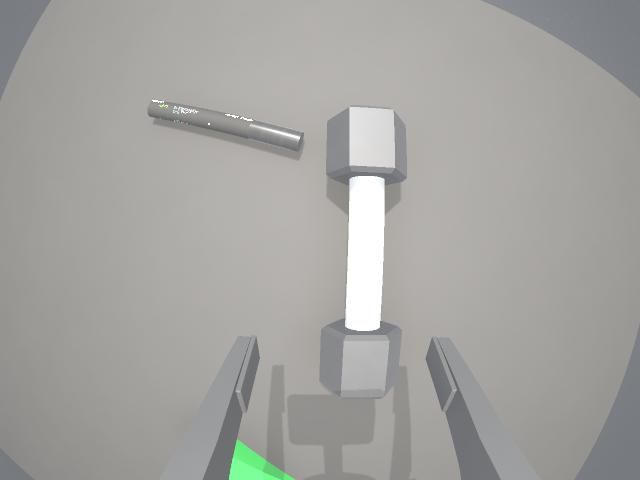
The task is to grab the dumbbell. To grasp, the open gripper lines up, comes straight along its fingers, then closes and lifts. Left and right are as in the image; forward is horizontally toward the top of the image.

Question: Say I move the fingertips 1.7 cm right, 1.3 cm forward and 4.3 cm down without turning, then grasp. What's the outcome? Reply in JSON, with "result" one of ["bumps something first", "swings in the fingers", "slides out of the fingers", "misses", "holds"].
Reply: {"result": "misses"}
